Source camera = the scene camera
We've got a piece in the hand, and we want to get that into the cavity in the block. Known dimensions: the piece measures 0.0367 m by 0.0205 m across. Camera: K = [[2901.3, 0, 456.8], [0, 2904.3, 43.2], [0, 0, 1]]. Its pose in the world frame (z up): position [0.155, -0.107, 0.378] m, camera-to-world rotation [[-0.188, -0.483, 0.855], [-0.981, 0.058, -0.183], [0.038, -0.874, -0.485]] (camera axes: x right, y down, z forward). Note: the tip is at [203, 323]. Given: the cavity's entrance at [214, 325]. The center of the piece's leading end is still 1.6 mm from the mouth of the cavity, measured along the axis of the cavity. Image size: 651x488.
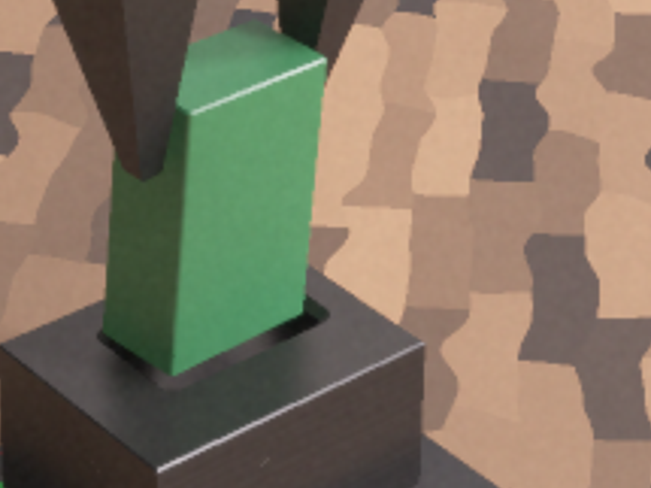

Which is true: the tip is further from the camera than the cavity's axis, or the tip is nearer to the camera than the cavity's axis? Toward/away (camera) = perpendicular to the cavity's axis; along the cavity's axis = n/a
Nearer
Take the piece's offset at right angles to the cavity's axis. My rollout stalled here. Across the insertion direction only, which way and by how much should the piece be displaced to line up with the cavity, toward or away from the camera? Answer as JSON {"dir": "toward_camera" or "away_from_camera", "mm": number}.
{"dir": "away_from_camera", "mm": 2}
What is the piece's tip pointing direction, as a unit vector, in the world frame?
[-0.01, 0.07, -1.00]
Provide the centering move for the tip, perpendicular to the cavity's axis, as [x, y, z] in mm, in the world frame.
[1.4, -2.4, 0.0]
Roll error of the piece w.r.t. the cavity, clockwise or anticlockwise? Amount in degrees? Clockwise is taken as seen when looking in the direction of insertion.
Anticlockwise, 6°
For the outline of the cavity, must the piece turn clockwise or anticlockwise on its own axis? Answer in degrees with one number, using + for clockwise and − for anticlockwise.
+6
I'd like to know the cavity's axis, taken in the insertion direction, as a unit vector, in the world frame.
[0.00, 0.00, -1.00]
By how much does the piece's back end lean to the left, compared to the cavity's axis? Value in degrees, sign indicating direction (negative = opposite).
-4
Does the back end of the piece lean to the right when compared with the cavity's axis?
Yes
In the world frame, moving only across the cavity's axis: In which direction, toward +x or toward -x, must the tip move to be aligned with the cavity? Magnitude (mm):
+x, 1 mm
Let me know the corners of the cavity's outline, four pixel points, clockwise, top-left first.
[102, 334], [255, 267], [324, 315], [171, 386]
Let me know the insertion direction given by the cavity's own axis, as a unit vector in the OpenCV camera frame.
[-0.04, 0.87, 0.49]
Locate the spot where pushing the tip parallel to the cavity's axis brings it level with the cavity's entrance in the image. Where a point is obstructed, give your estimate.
[203, 329]
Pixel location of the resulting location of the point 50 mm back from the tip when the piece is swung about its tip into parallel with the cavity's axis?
[202, 107]
